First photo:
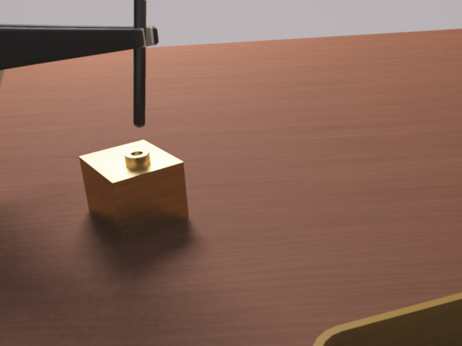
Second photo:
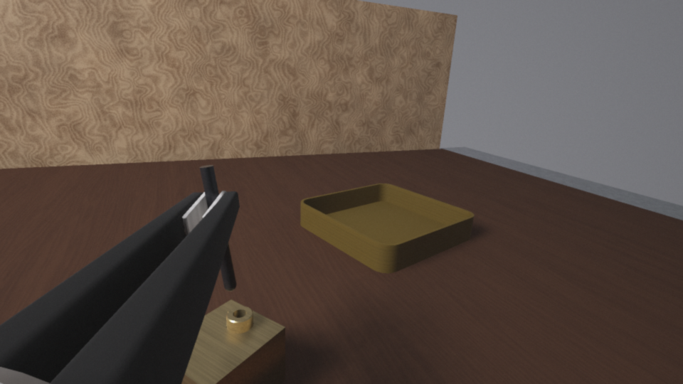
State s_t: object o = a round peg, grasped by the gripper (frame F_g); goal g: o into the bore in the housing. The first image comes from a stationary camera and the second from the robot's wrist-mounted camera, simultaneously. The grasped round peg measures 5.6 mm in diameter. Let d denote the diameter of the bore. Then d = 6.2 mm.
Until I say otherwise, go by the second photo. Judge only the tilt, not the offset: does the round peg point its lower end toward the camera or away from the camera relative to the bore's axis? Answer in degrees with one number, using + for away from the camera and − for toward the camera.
-6
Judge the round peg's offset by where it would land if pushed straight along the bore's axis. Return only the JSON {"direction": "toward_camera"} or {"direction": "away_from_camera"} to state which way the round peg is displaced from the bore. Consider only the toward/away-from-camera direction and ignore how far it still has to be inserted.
{"direction": "away_from_camera"}
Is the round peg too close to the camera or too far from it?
Too far
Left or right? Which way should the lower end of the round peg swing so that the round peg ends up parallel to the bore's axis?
left
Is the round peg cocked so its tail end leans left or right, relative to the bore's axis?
left
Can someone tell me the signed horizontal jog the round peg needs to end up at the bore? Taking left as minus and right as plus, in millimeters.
+3 mm
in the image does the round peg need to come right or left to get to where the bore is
right
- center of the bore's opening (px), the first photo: (136, 153)
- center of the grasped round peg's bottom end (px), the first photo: (139, 127)
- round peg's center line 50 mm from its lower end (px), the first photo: (139, 18)
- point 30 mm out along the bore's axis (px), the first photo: (128, 92)
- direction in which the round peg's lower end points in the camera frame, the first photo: [-0.06, 0.96, 0.28]
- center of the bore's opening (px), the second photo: (239, 313)
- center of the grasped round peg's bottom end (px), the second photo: (231, 290)
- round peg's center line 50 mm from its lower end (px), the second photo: (210, 184)
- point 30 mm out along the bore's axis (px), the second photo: (237, 256)
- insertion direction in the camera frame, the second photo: [-0.05, 0.95, 0.31]
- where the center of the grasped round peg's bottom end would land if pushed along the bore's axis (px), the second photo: (232, 312)
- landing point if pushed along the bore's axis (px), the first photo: (142, 150)
